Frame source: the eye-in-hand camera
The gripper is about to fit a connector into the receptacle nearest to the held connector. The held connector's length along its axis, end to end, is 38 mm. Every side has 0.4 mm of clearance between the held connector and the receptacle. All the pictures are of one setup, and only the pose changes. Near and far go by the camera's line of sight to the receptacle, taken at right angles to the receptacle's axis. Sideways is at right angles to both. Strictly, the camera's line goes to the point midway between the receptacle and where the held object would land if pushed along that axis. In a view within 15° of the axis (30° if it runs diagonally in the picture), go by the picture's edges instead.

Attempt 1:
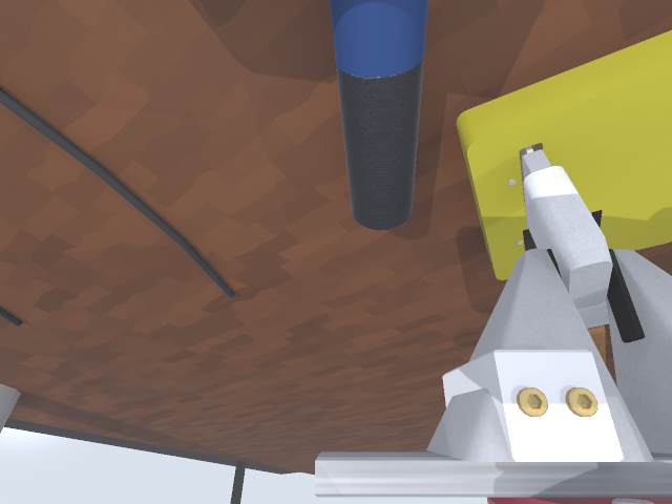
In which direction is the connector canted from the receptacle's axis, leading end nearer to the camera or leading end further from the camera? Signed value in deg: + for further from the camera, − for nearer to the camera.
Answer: 0
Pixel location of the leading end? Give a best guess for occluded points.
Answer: (533, 179)
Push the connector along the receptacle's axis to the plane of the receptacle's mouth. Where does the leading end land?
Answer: (531, 175)

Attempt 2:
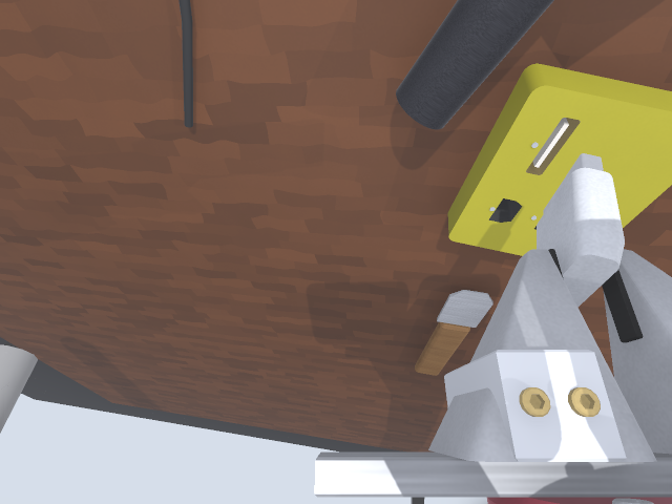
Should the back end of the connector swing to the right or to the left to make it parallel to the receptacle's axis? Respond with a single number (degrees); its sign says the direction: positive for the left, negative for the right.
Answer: -8
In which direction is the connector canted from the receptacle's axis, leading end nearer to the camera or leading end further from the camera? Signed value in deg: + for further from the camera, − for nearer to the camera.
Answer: 7
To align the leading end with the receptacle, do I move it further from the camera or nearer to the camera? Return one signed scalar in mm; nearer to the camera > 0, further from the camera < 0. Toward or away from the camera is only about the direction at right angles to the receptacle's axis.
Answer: -3.9
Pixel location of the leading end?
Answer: (569, 186)
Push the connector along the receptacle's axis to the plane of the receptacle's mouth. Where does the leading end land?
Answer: (552, 138)

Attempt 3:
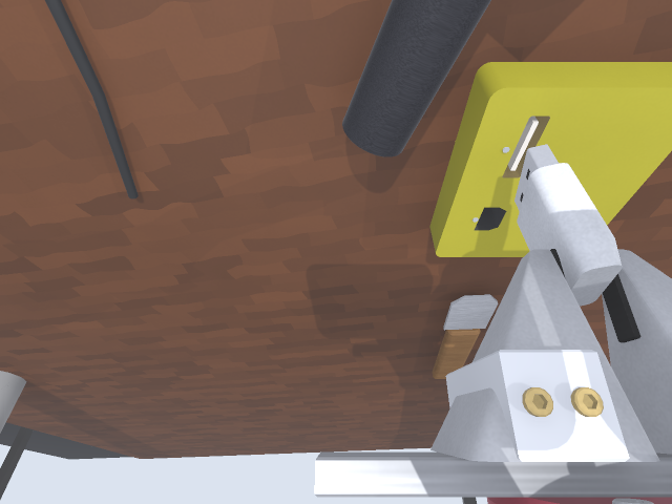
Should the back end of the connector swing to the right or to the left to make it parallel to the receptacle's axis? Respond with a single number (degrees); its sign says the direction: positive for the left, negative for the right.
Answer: 0
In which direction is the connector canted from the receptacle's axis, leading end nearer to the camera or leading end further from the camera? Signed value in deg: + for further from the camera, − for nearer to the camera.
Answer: -6
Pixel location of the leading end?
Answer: (529, 174)
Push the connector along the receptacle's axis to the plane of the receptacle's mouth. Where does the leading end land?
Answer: (517, 150)

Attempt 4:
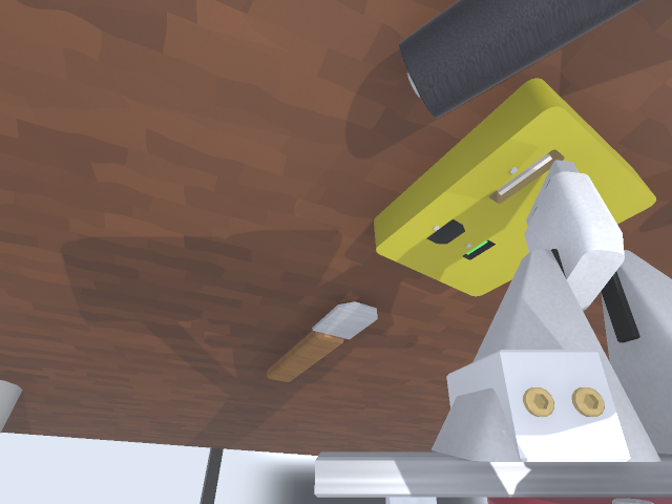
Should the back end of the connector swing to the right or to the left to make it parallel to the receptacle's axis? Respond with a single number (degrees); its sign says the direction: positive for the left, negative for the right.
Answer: -3
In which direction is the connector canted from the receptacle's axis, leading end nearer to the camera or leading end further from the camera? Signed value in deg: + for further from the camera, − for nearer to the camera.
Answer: 14
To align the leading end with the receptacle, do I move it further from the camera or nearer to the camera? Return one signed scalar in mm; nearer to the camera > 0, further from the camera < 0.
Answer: 4.5
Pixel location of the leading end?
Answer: (547, 193)
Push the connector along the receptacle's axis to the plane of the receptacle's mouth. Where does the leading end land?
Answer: (541, 181)

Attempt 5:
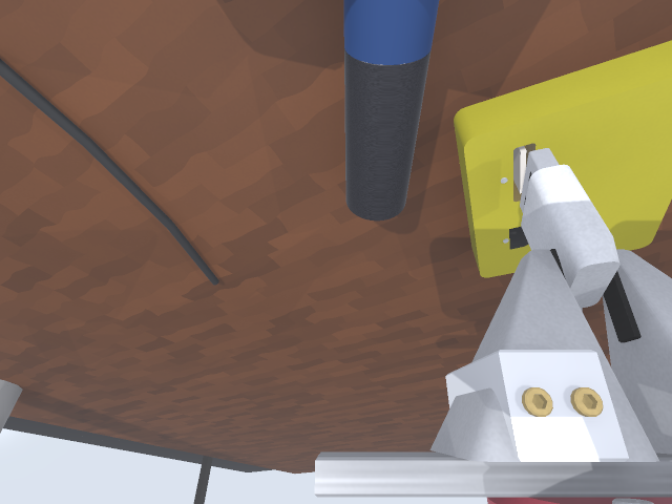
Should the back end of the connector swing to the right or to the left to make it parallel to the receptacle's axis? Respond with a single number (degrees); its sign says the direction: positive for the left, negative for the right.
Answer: 0
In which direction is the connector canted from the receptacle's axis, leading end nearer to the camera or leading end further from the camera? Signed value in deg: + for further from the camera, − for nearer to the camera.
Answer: -1
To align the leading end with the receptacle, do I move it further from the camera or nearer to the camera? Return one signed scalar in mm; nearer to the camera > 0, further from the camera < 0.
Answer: -2.2
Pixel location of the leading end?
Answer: (533, 178)
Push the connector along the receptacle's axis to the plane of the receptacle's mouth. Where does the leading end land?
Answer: (527, 167)

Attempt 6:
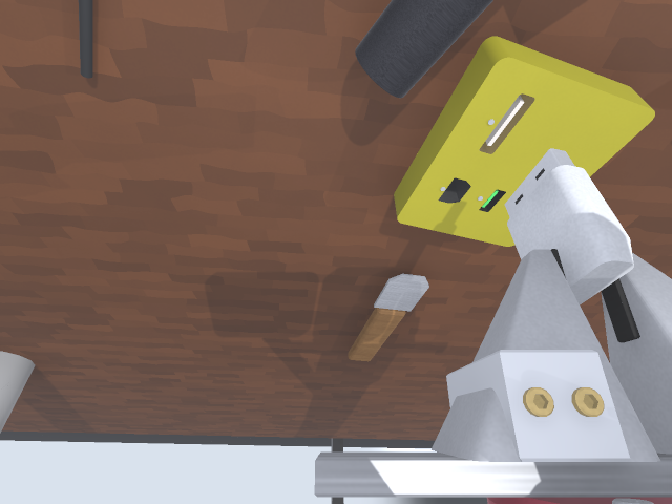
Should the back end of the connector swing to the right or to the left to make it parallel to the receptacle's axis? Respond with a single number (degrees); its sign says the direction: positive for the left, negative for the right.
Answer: 0
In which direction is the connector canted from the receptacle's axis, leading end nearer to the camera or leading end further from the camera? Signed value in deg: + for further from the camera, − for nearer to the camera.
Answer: 0
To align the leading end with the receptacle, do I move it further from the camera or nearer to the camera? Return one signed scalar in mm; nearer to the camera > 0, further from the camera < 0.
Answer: 0.4
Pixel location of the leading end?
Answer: (532, 179)
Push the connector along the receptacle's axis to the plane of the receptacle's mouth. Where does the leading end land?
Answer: (505, 126)

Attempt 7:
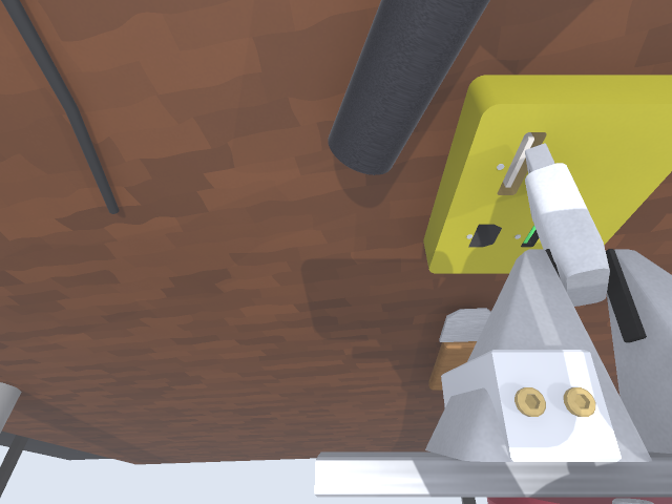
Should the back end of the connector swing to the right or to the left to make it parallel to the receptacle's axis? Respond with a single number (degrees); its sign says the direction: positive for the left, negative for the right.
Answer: -4
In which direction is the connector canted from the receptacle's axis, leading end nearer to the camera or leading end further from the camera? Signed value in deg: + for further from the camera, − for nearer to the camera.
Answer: -5
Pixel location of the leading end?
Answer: (538, 171)
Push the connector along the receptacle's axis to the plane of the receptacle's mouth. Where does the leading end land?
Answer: (535, 165)

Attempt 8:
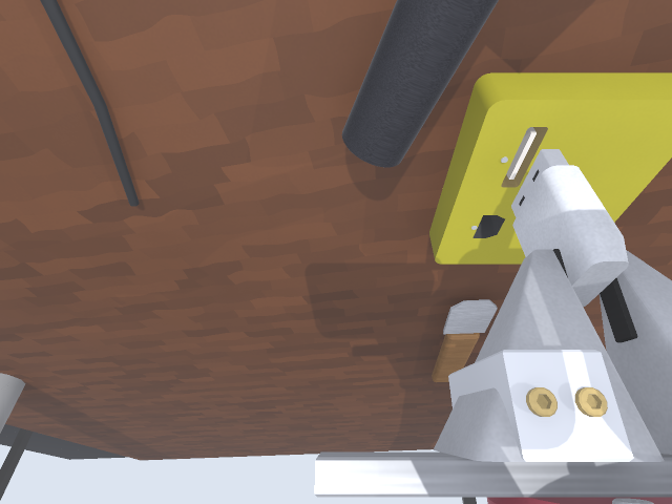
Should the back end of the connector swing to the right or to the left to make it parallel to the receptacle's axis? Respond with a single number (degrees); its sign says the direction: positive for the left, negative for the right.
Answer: 0
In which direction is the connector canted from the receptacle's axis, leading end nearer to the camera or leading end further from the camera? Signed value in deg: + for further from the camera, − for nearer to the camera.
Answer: 0
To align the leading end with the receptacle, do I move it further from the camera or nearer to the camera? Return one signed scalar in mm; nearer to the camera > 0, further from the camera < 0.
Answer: 0.0
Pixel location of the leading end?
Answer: (533, 179)
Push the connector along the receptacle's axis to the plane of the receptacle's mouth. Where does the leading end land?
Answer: (522, 159)
